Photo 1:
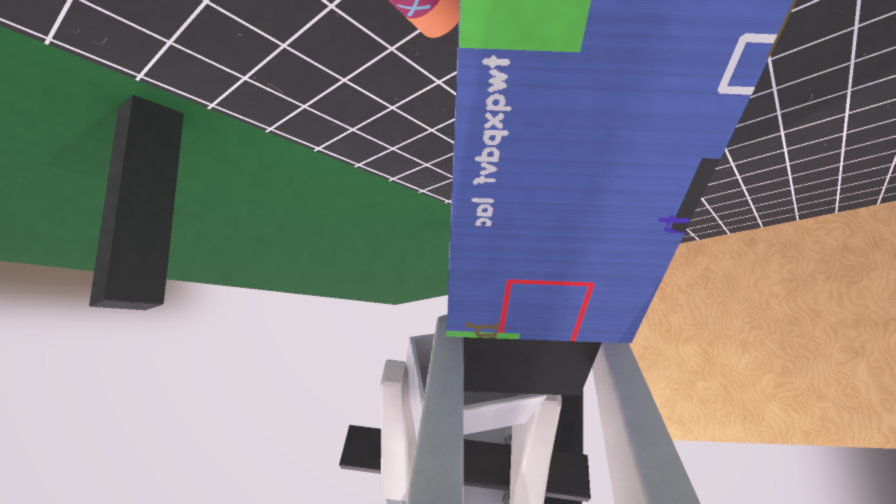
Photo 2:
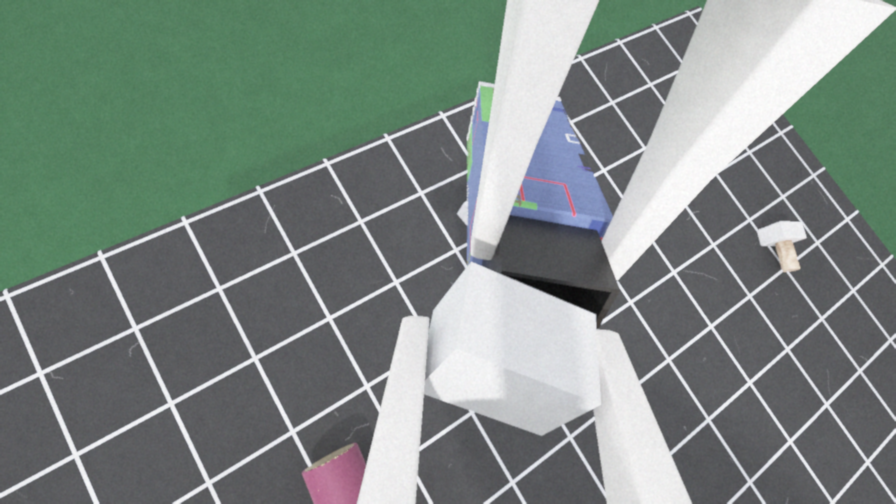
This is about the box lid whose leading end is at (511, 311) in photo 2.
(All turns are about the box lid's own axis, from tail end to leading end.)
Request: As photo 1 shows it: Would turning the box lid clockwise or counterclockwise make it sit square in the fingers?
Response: Clockwise
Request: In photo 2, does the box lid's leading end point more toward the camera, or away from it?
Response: Away
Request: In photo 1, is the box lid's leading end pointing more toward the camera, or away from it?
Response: Toward
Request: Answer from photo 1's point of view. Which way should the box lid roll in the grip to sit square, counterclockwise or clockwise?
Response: Clockwise
